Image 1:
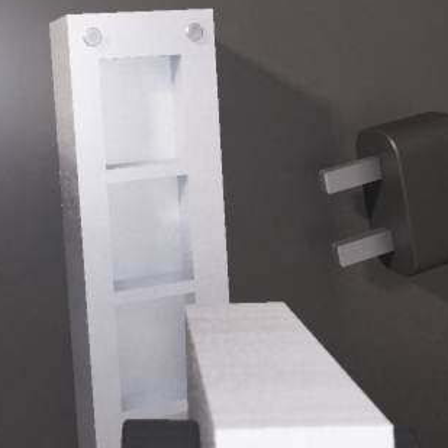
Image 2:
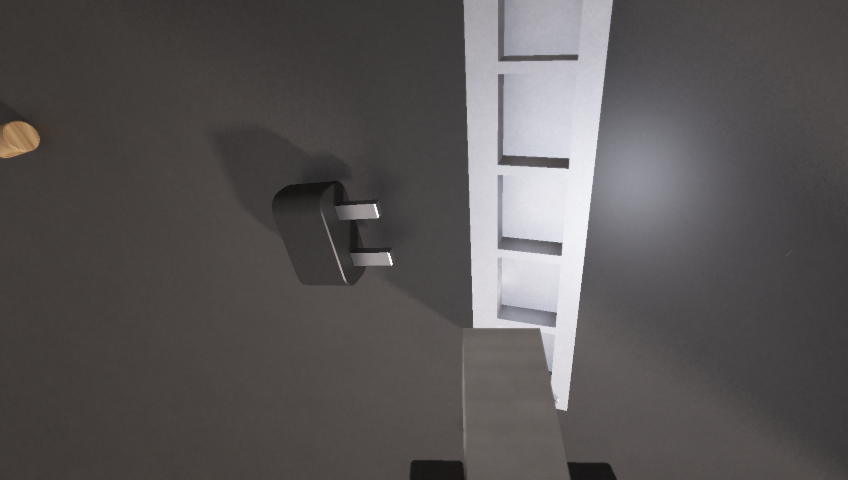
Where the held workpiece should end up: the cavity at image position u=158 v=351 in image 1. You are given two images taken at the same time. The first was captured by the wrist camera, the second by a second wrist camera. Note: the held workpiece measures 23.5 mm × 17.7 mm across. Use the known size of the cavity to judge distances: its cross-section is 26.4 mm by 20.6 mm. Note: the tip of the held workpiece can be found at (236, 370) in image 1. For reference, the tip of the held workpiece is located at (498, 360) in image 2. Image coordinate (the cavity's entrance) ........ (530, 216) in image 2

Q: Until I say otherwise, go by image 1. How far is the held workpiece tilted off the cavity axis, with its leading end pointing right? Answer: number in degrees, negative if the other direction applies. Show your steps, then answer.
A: Leading end at (236, 370)
20 mm back along its center line: (253, 414)
If it were straight, that would be at (291, 425)
The difference has a component of 34.8 px left
At about 6.14 px/mm, that's 34.8 / 6.14 = 5.7 mm
Its back end leans asin(5.7 / 20) = 17° that way, so its leading end points right
Answer: +17
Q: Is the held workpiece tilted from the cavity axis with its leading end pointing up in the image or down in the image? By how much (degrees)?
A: Down, 6°
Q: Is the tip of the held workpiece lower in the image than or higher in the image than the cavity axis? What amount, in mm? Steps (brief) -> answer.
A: Leading end at (236, 370), cavity at (158, 351)
Gap along the axis ≈ 47.8 mm
Pushed straight in, it lands at (155, 290)
Its miss has a component of 61.6 px up in the image
Scale that way ≈ 4.03 px/mm
Offset = 61.6 / 4.03 = 15.3 mm
Answer: Higher, 15.3 mm
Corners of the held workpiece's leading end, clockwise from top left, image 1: (184, 304), (283, 301), (288, 437), (188, 439)
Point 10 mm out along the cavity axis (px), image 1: (171, 367)
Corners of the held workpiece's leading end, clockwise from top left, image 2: (462, 327), (539, 327), (530, 389), (462, 388)
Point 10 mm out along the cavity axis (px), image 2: (525, 231)
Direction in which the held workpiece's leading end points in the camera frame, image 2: [0.04, -0.61, 0.79]
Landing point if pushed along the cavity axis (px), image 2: (528, 257)
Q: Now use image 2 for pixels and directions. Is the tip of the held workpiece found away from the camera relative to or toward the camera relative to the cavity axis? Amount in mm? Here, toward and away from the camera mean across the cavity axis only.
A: Away, 15.0 mm
